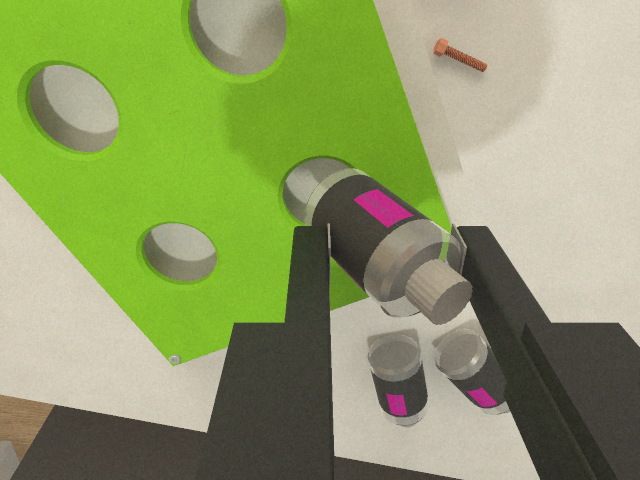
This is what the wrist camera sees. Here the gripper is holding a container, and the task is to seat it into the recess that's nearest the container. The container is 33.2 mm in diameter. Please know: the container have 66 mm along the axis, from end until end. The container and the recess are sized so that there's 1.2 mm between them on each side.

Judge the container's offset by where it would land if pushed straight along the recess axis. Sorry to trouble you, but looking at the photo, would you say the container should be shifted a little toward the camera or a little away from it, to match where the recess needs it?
away

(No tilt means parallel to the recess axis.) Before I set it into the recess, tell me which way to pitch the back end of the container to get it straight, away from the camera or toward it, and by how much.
Toward the camera by 7°

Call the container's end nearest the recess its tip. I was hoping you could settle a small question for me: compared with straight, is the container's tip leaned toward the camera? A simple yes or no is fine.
Yes

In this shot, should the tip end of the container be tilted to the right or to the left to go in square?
It should be tilted to the right.

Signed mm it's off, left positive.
-6.2 mm

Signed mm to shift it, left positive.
6.2 mm

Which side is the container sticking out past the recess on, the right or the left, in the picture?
right
